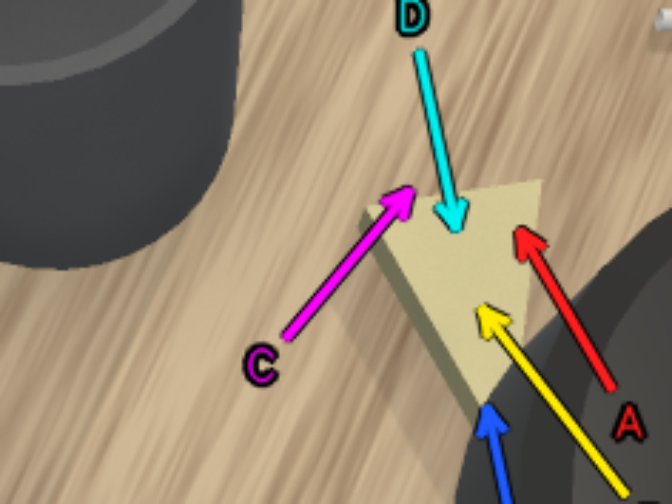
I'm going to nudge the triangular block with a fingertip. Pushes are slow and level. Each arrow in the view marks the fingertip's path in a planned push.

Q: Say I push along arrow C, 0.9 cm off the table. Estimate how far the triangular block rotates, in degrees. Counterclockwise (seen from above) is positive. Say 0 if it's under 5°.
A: -35
